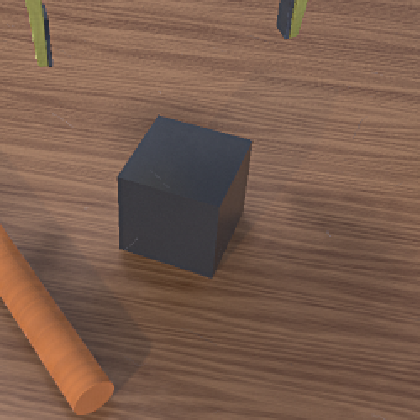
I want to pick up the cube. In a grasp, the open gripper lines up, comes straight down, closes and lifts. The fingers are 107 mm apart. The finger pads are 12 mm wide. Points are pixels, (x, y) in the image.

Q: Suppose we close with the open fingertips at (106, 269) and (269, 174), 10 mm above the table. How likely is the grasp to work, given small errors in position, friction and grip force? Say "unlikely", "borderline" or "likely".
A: likely
